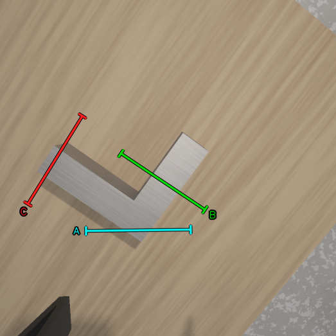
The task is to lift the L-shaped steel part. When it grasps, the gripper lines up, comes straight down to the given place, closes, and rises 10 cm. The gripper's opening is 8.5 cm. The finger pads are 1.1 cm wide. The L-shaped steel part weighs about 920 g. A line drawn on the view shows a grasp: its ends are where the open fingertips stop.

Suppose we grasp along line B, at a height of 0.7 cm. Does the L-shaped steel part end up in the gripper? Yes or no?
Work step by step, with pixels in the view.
Open fingertips: (120, 153) and (204, 209)
Way in: clear.
The fingers overlap it by 2.4 cm from their tips.
Width at the pads: 2.3 cm
Once gripped, the pads press on it head-on.
Weight: about 920 g
Center of mass: (130, 183), 2.7 cm horizontally from the middle of where it's gripped
The pads can hold that.
Answer: Yes
